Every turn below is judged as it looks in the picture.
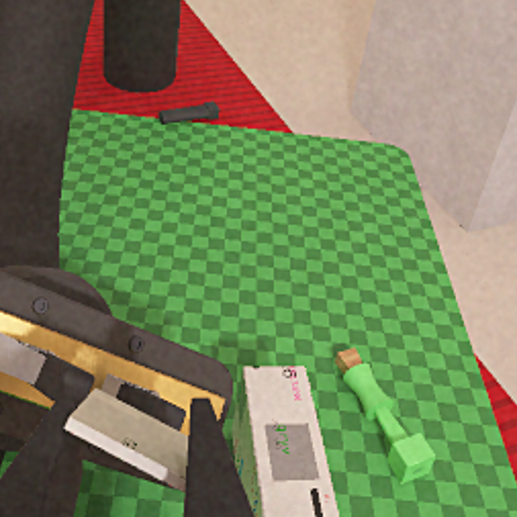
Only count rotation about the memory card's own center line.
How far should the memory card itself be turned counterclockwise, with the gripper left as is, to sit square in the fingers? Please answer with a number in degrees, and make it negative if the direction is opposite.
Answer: 27
